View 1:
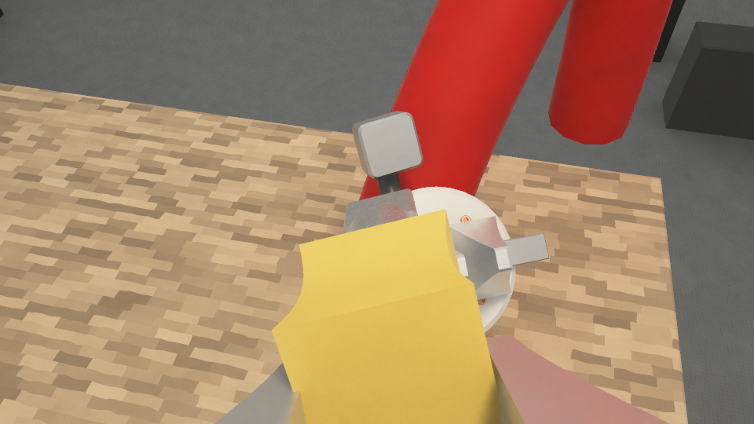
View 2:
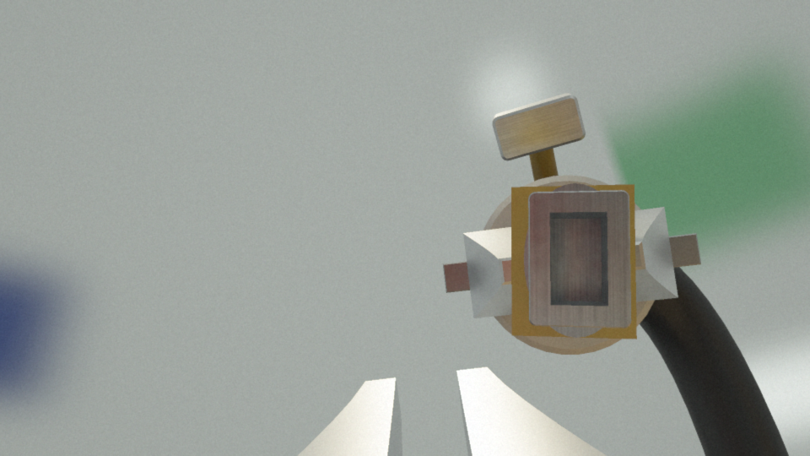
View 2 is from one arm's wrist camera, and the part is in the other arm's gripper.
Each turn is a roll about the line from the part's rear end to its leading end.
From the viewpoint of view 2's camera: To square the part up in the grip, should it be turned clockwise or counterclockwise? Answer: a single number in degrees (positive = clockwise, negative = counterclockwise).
-7

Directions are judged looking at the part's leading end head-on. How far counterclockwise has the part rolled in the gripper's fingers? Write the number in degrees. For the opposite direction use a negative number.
-7

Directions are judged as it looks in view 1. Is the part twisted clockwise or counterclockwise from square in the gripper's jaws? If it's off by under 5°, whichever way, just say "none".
counterclockwise

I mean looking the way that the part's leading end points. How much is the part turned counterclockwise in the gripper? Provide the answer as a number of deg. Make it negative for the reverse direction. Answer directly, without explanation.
7
